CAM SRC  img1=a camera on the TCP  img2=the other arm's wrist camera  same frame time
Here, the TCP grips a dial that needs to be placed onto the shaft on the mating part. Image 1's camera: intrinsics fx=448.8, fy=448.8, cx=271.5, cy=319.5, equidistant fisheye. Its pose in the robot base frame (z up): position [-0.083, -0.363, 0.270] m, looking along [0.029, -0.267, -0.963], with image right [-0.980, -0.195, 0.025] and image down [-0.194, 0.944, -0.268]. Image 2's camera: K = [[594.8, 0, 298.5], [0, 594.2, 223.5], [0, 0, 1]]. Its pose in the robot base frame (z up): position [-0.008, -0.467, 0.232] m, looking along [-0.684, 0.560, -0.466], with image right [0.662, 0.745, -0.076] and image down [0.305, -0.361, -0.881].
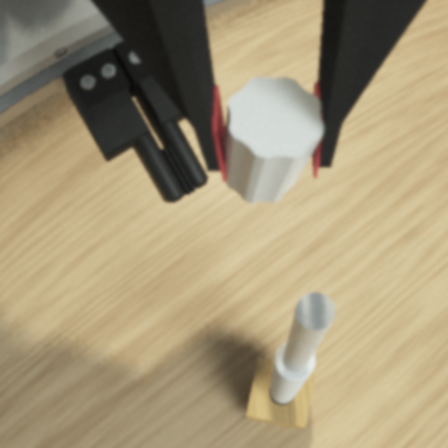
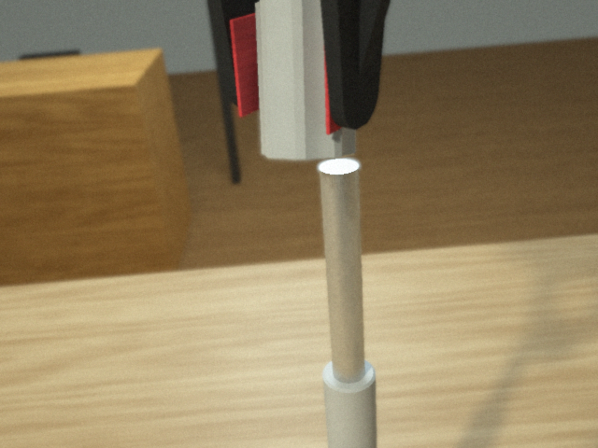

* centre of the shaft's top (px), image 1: (315, 310)
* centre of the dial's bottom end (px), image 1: (259, 169)
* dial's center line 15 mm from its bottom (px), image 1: (270, 135)
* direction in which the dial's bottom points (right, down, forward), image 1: [-0.13, 0.04, 0.99]
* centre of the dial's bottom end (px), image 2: (308, 154)
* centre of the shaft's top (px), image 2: (338, 166)
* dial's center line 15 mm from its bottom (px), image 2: (306, 52)
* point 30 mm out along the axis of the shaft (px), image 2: (331, 10)
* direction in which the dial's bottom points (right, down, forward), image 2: [0.03, 0.97, 0.24]
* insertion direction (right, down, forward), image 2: [0.08, 0.88, 0.47]
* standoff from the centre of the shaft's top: 13.1 mm
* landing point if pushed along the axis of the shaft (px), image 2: (314, 229)
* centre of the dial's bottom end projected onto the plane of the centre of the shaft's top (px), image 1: (259, 203)

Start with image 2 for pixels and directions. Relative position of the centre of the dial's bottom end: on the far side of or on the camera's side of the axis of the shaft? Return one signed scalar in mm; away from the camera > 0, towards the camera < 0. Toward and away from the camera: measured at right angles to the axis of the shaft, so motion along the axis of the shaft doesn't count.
-26.2

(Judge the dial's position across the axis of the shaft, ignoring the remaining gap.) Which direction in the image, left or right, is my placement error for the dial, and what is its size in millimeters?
Left, 5.1 mm

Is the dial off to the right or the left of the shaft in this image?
The left

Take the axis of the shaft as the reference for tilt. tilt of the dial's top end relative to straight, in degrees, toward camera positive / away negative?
-14°

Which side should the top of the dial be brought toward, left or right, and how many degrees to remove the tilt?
Left, 2°

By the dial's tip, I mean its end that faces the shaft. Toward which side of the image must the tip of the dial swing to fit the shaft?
Right
